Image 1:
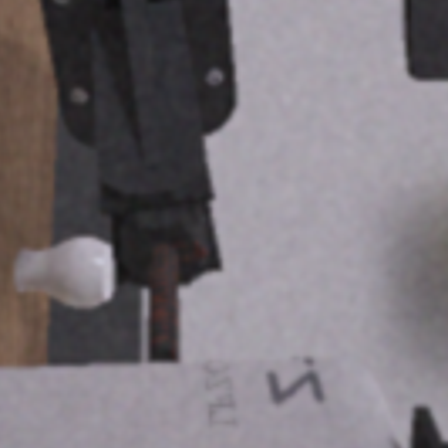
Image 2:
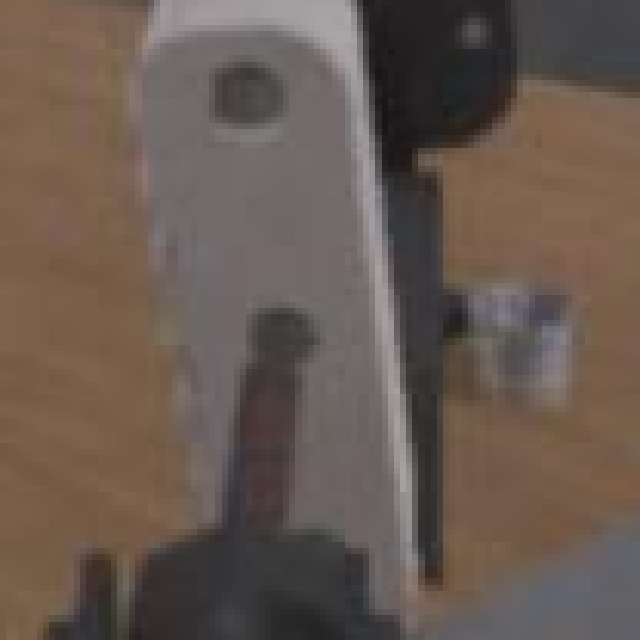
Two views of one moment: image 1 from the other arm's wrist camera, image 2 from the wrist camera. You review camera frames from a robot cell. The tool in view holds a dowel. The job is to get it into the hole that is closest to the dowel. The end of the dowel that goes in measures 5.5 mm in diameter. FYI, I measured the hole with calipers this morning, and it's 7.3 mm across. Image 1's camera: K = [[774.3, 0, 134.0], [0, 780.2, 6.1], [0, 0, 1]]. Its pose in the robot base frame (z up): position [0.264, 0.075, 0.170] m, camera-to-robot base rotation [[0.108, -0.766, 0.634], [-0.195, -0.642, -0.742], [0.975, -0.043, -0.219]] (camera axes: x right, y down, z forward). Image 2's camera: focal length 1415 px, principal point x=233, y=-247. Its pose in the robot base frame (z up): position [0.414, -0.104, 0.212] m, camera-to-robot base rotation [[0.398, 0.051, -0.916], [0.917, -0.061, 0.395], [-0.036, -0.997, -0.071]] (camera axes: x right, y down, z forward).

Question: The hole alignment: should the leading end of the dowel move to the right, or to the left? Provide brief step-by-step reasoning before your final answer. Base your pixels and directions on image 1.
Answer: Tip at x=163, y=361, hole at x=140, y=416
Gap along the axis ≈ 10.1 mm
Pushed straight in, it lands at x=166, y=413
Its miss has a component of 25.5 px to the right
Scale that way ≈ 6.86 px/mm
Offset = 25.5 / 6.86 = 3.7 mm
Answer: Left
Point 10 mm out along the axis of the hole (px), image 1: x=140, y=363
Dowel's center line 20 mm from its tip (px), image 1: x=163, y=277
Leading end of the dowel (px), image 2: x=271, y=379
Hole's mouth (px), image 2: x=281, y=340
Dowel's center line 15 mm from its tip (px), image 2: x=255, y=499
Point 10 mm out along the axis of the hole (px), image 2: x=273, y=412
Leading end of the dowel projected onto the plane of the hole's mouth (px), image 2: x=279, y=308
